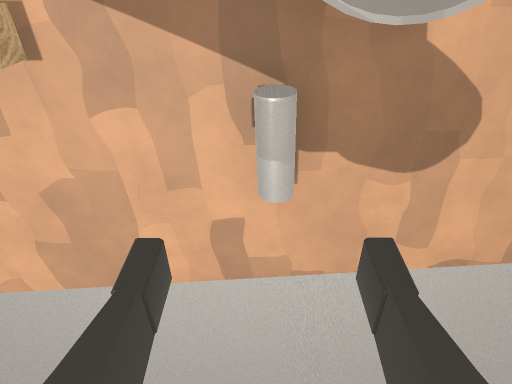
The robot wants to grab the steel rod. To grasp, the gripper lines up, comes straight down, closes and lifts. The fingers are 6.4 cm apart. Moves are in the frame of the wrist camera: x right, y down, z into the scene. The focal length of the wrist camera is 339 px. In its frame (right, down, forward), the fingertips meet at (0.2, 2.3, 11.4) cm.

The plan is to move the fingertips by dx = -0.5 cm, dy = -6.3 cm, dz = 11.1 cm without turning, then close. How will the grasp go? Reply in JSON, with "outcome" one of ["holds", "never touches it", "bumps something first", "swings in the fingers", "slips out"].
{"outcome": "slips out"}

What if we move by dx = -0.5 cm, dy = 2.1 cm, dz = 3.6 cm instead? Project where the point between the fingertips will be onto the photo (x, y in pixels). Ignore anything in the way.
(250, 291)

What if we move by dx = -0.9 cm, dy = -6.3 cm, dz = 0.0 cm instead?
(237, 71)
